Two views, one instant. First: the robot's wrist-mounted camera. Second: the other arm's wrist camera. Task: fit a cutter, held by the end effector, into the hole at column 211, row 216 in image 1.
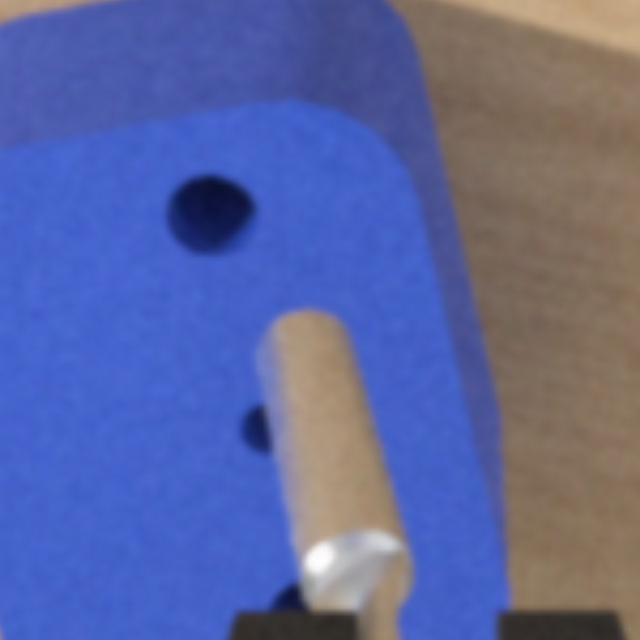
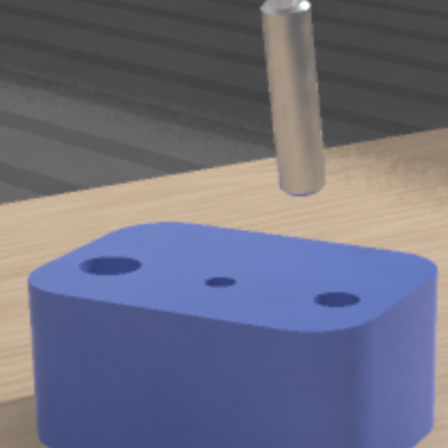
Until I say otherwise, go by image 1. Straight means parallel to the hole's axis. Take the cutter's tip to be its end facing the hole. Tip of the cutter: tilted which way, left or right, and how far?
9° to the left

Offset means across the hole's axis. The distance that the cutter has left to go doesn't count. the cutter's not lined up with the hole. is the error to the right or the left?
to the right

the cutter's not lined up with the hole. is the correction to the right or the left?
to the left

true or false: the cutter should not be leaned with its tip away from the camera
true

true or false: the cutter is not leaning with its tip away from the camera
false
